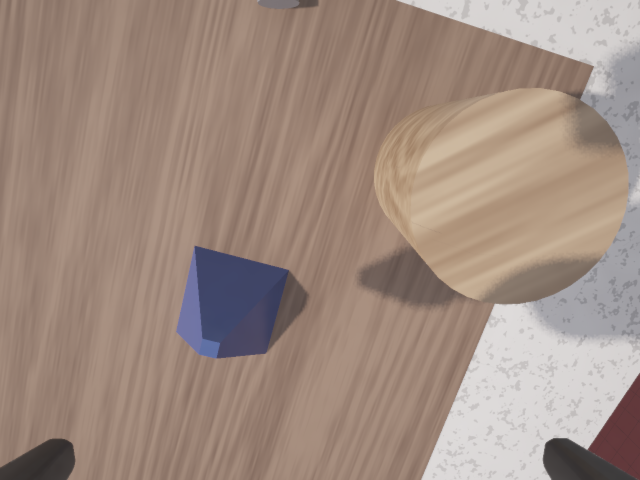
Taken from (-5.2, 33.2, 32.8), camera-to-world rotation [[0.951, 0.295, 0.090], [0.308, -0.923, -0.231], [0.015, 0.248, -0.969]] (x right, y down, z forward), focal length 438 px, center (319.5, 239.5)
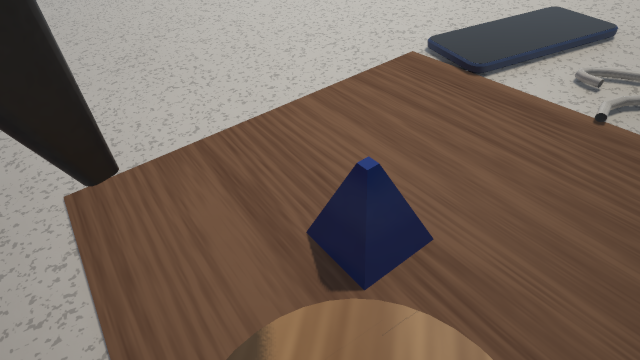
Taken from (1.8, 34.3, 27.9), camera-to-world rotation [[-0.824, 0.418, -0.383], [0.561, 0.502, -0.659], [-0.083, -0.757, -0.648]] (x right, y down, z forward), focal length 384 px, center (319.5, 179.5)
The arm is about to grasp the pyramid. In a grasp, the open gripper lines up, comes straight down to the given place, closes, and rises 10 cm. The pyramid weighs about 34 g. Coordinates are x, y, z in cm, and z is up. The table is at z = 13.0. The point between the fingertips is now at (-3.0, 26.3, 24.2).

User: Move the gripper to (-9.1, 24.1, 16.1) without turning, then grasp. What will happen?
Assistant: It's held firmly, and lifts cleanly.

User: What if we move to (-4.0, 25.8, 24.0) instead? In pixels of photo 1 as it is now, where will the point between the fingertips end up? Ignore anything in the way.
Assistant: (263, 450)

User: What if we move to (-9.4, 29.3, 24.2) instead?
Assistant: (55, 250)
